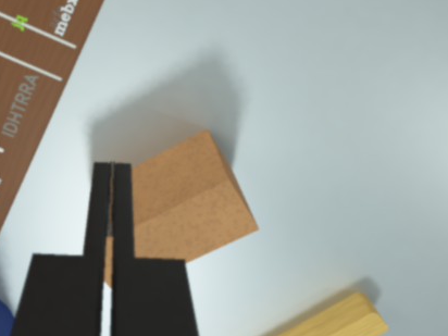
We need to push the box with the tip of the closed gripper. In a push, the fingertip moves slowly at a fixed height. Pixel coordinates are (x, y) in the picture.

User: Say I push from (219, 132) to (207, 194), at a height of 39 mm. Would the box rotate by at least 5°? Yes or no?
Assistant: Yes
